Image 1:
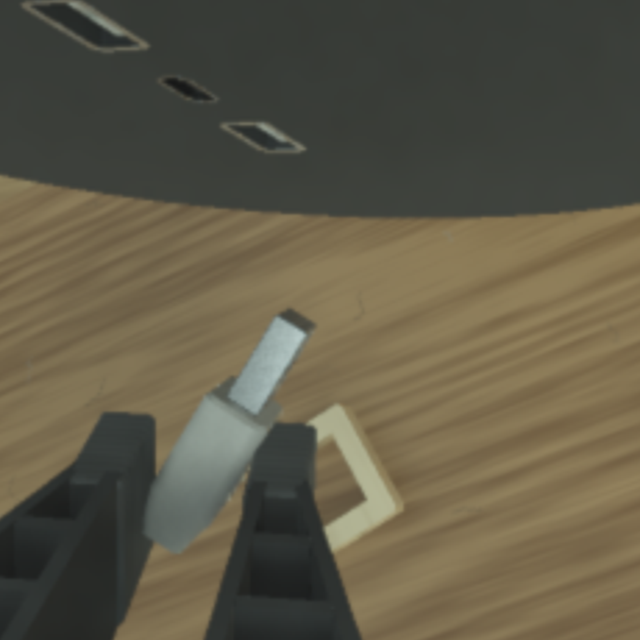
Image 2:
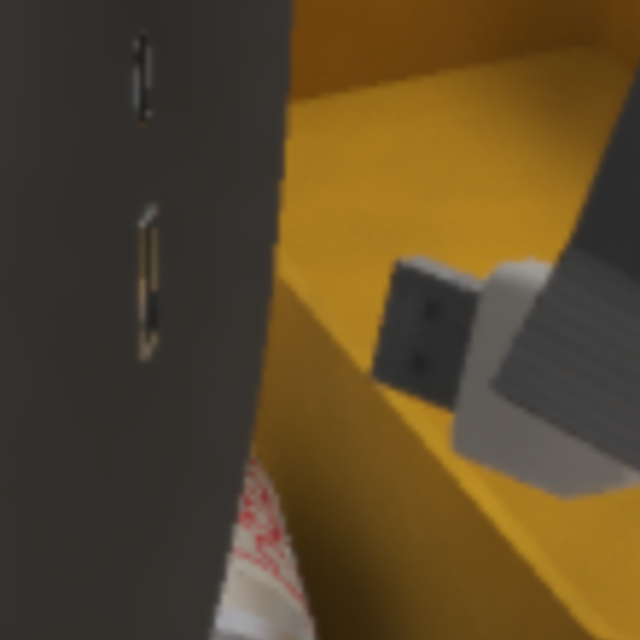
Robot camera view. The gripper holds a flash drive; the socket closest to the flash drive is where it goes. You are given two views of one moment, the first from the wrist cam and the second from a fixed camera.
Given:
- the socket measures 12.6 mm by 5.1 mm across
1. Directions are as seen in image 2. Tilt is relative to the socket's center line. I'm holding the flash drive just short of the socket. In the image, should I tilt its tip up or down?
Down

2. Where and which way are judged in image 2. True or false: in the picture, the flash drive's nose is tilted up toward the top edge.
True

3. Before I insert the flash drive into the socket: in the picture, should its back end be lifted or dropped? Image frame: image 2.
Lifted

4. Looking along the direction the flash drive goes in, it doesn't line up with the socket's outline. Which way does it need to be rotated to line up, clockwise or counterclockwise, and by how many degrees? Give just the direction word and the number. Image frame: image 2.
counterclockwise 19

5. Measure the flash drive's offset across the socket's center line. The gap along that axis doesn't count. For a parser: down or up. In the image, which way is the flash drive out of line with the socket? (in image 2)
down

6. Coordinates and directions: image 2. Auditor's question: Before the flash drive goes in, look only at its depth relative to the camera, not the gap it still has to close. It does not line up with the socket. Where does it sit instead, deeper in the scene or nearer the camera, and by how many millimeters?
Deeper in the scene, 6.4 mm

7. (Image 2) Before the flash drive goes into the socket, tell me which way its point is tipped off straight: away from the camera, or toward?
Away

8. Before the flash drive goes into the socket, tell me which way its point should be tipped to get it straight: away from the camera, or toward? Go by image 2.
Toward

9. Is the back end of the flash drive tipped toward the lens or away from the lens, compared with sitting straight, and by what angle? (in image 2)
Toward the lens, 26°
